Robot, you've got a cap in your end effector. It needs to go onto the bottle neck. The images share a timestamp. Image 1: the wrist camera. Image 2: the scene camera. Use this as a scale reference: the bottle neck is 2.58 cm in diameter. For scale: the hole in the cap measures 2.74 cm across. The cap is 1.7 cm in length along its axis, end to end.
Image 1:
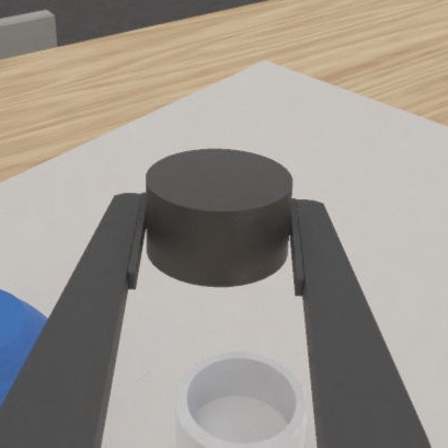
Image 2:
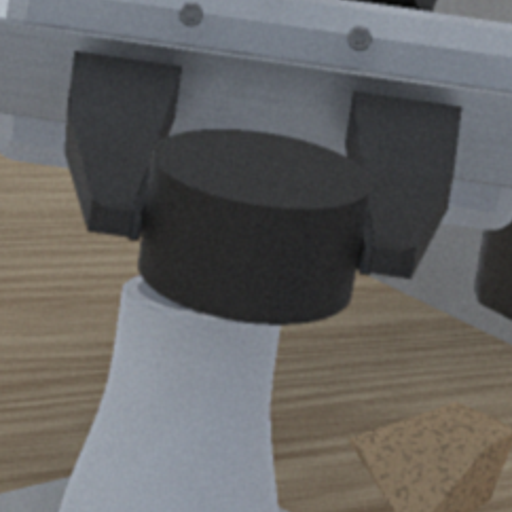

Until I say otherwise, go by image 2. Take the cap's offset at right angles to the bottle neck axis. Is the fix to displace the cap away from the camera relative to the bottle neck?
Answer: Yes
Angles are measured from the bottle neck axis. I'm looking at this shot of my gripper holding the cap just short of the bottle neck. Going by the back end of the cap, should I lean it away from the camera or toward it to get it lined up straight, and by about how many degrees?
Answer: Away from the camera, 7°
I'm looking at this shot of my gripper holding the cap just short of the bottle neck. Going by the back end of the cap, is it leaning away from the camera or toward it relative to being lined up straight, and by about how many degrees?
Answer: Toward the camera, 7°
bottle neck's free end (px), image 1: (241, 398)
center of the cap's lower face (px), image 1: (217, 248)
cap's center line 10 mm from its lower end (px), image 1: (218, 208)
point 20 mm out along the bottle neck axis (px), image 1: (246, 320)
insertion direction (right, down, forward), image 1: [-0.03, 0.86, 0.51]
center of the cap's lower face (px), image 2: (244, 280)
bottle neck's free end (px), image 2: (203, 295)
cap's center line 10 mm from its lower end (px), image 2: (254, 215)
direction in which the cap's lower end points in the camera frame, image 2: [-0.13, 0.93, 0.34]
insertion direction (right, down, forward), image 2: [-0.13, 0.97, 0.22]
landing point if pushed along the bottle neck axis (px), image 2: (232, 359)
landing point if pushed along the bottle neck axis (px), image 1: (215, 291)
